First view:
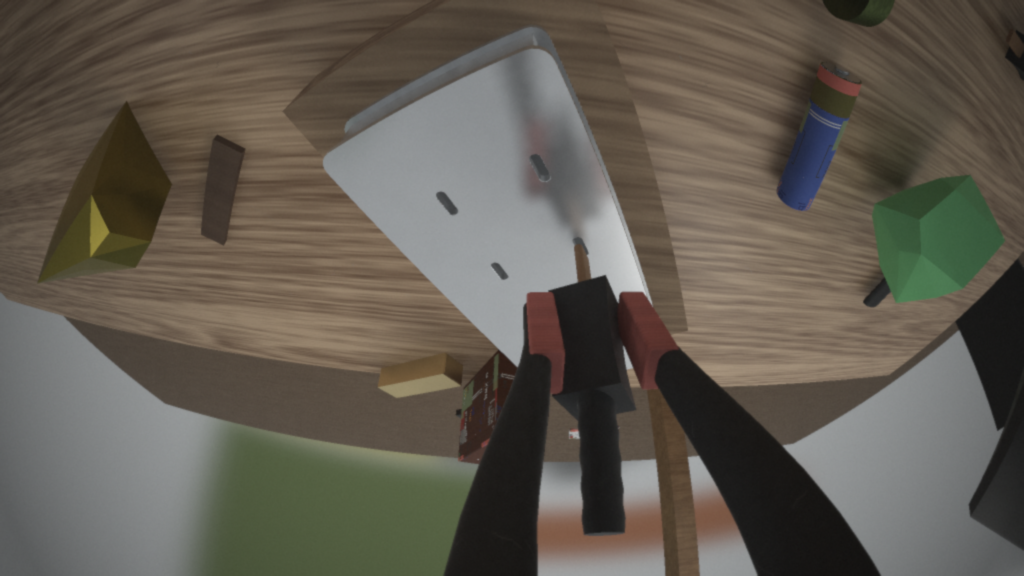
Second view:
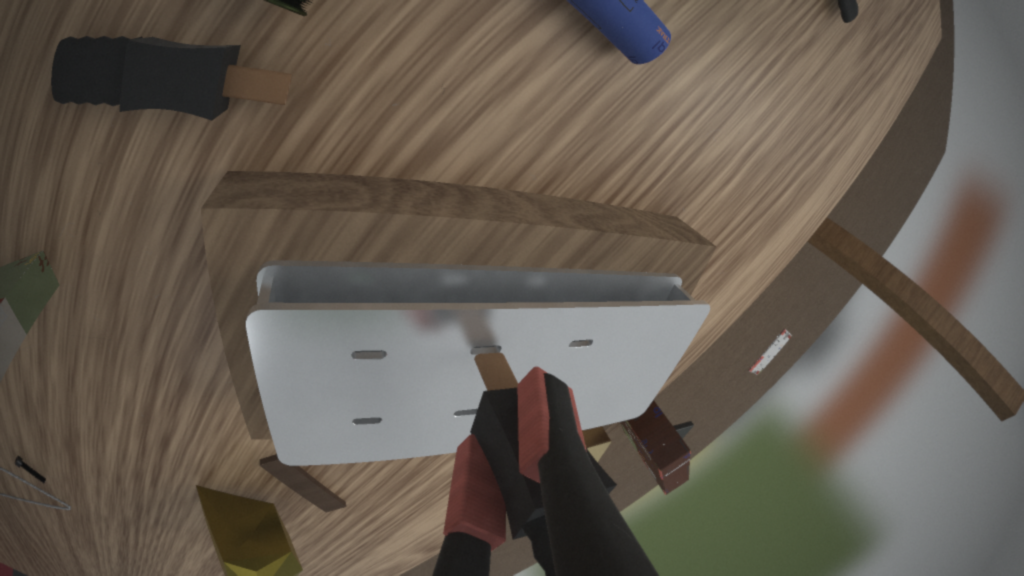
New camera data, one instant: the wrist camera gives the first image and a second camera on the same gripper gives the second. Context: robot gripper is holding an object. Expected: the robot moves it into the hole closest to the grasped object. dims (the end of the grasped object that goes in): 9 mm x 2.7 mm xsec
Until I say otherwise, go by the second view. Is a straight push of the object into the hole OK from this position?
Yes. It's lined up and straight, so slide it straight in.
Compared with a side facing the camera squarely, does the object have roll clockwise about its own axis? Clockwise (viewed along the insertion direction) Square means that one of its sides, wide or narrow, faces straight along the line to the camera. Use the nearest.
yes
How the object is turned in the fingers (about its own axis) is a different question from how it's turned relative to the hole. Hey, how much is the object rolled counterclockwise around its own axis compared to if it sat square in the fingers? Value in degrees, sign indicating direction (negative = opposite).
+25
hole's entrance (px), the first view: x=580, y=247
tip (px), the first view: x=581, y=253
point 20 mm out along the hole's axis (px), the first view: x=587, y=298
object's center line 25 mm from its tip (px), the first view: x=589, y=321
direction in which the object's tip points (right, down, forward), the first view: [0.02, -0.79, 0.61]
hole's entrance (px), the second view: x=486, y=350
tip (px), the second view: x=488, y=356
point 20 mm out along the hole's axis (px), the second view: x=511, y=404
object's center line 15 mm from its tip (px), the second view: x=507, y=397
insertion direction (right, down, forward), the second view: [-0.36, -0.57, 0.74]
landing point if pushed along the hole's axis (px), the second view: x=486, y=350
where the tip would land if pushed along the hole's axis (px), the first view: x=580, y=247
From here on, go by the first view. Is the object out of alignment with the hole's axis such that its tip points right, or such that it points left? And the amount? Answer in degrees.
0°
